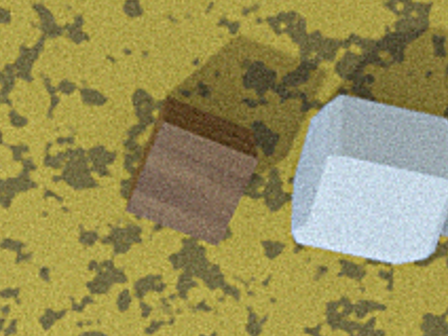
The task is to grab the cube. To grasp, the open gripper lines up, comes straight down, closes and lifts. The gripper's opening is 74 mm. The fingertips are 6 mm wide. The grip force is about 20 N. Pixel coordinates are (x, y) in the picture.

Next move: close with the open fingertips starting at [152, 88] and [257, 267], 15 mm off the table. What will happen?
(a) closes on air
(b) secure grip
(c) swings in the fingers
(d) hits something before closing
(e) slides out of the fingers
b
